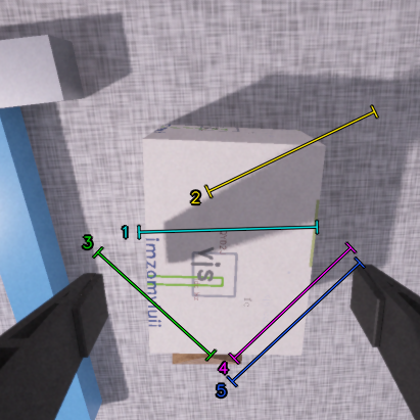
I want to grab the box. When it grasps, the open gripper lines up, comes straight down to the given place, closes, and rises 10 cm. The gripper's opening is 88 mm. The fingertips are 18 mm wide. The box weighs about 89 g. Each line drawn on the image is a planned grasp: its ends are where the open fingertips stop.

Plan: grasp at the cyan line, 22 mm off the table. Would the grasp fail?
No.
